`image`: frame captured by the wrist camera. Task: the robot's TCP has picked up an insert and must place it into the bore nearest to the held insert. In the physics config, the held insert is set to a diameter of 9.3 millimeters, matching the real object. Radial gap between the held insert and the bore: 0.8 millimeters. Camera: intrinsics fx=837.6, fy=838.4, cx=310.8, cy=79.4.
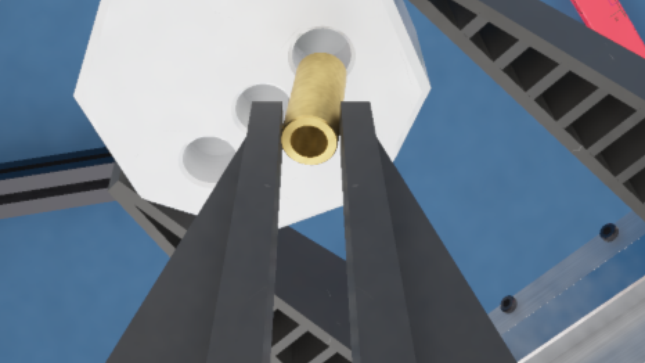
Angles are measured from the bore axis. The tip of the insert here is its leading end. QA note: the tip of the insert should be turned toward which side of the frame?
Left
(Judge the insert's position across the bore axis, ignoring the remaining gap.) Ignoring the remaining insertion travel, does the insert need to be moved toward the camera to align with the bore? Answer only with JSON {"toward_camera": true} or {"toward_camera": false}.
{"toward_camera": true}
